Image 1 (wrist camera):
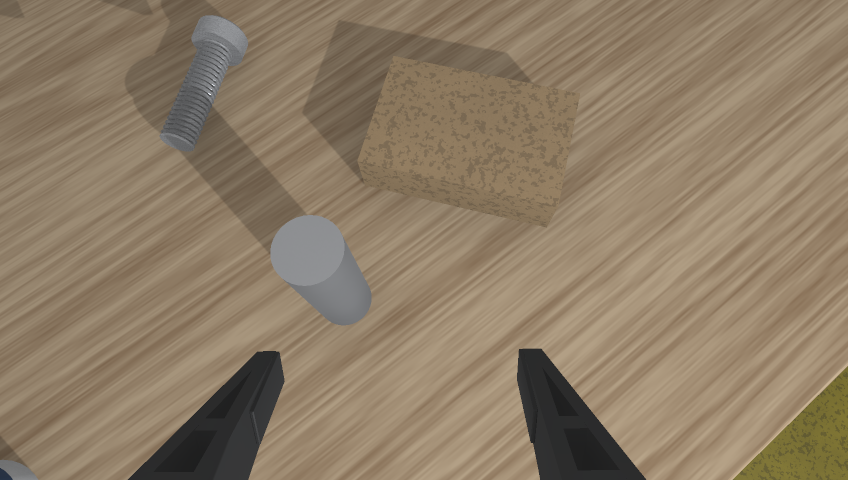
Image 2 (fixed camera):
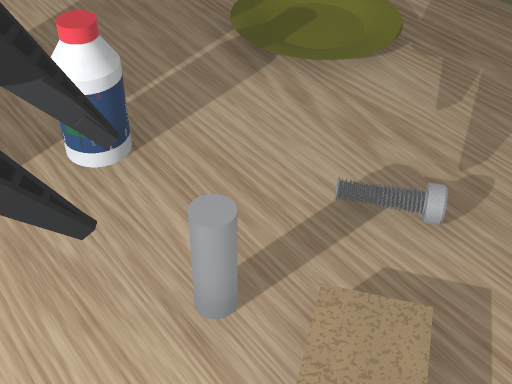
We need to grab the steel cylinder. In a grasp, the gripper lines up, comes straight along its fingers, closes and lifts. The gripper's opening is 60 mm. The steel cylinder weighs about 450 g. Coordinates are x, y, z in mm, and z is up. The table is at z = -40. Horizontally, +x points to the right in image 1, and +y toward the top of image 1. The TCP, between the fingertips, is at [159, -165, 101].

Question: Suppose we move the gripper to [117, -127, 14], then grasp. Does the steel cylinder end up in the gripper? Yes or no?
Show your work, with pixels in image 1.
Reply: Open fingertips: [254, 297] and [389, 296]
Their height above the table: 54 mm
Way in: clear.
The fingers overlap it by 9 mm from their tips.
They meet a corner or a slope.
That's too steep for friction to hold.
Answer: No
